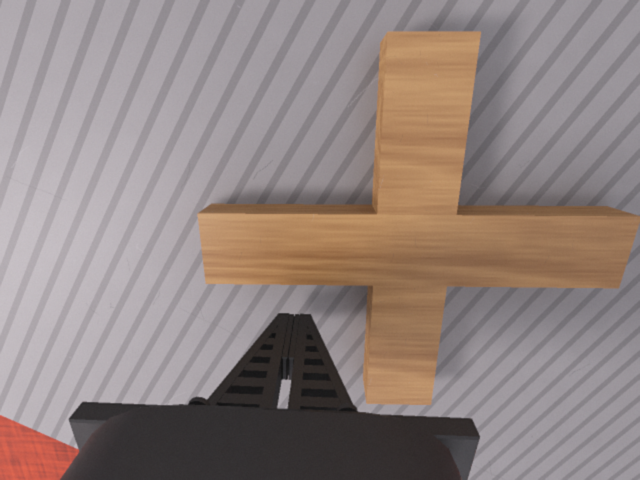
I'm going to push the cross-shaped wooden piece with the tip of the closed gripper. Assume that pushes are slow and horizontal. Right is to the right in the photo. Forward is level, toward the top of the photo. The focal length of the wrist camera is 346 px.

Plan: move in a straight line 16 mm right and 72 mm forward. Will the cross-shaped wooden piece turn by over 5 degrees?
Yes.
